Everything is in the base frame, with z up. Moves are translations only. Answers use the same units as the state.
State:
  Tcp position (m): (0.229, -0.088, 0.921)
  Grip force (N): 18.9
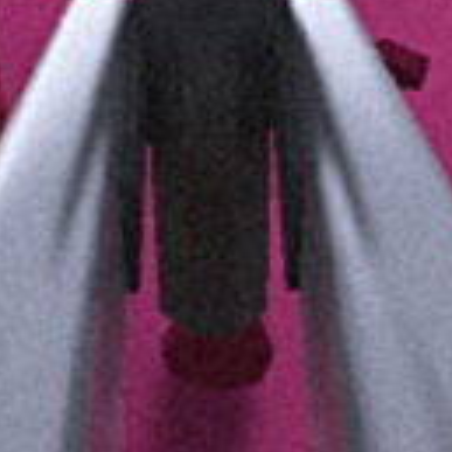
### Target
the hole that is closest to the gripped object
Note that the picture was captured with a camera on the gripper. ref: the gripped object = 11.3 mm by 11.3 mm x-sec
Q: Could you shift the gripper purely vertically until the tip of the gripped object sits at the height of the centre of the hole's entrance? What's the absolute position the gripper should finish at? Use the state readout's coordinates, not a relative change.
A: (0.229, -0.088, 0.912)
